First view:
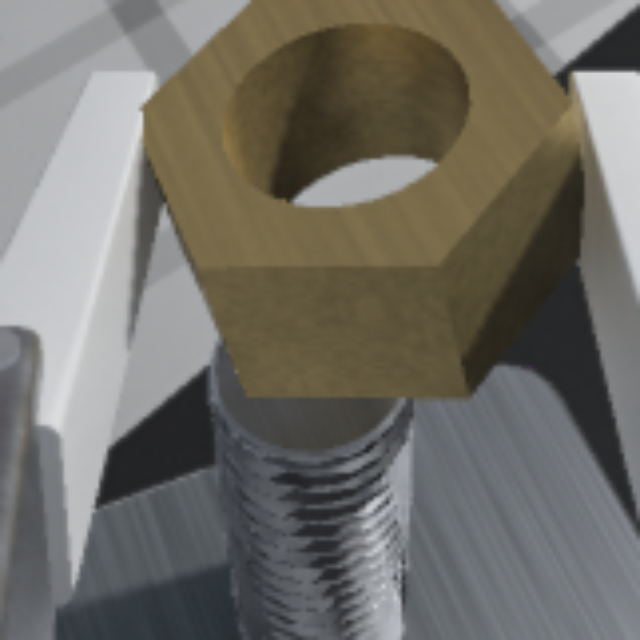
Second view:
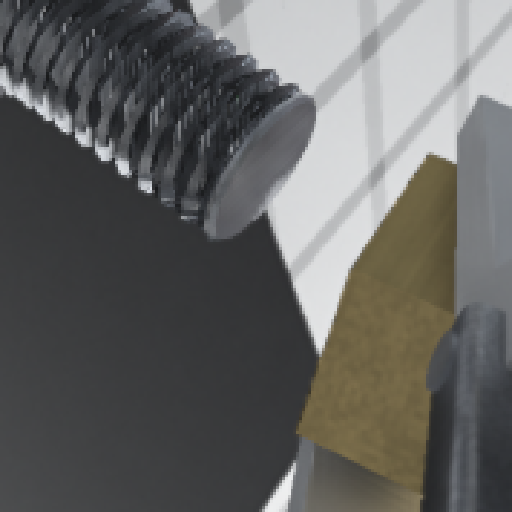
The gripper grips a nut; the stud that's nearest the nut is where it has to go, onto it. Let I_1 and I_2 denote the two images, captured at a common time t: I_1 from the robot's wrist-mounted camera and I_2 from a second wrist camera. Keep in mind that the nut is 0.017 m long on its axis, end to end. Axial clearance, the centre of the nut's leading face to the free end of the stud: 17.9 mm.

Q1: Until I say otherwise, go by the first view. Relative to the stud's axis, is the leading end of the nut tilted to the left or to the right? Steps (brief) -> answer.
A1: Leading end at [381, 244]
10 mm back along its center line: [360, 167]
If it were straight, that would be at [381, 171]
The difference has a component of 20.9 px to the left
At about 11.94 px/mm, that's 20.9 / 11.94 = 1.8 mm
Its back end leans asin(1.8 / 10) = 10° that way, so its leading end points to the right
Final answer: right
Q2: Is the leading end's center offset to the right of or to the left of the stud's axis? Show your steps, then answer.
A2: Leading end at [381, 244], stud at [310, 365]
Gap along the axis ≈ 17.9 mm
Pushed straight on, it lands at [380, 358]
Its miss has a component of 69.5 px to the right
Scale that way ≈ 10.54 px/mm
Offset = 69.5 / 10.54 = 6.6 mm
Final answer: right
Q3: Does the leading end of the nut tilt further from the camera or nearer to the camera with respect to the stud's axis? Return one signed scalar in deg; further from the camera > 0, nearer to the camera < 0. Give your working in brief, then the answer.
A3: Leading end at [381, 244]
10 mm back along its center line: [360, 167]
If it were straight, that would be at [381, 171]
The difference has a component of 5.8 px further from the camera
At about 9.34 px/mm, that's 5.8 / 9.34 = 0.6 mm
Its back end leans asin(0.6 / 10) = 3° that way, so its leading end points nearer to the camera
Final answer: -3
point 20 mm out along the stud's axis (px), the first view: [305, 236]
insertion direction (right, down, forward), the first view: [0.01, 0.72, 0.69]
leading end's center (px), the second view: [375, 303]
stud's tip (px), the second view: [267, 170]
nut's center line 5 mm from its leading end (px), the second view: [415, 322]
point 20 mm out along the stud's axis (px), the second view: [413, 271]
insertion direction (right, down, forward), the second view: [-0.82, -0.53, 0.24]
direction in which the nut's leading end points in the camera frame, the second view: [-0.90, -0.36, 0.25]
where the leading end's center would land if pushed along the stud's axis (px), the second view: [249, 214]
